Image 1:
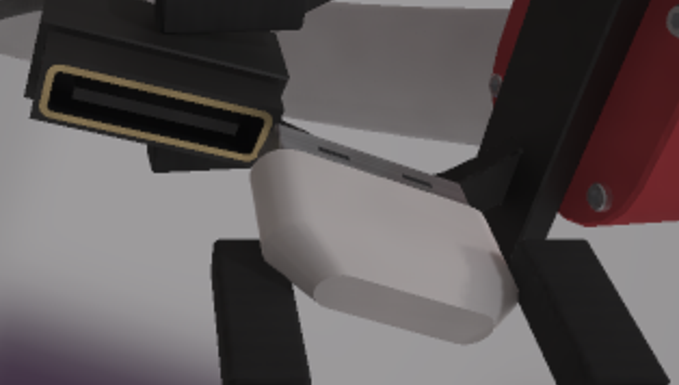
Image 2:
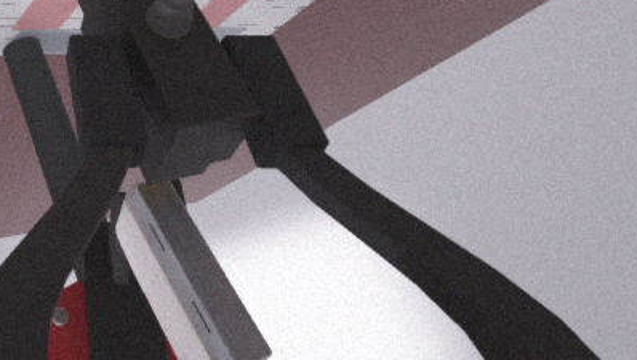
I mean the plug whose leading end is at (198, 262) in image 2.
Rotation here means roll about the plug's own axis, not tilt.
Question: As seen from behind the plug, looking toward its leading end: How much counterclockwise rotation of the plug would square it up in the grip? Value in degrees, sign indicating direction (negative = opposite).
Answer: 21.4
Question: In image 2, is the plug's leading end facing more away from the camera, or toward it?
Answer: toward
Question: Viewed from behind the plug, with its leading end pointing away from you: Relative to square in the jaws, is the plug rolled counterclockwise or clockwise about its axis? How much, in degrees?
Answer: 21.4° clockwise
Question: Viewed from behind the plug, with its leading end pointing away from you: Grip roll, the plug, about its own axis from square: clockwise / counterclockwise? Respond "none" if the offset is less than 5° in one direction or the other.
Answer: clockwise
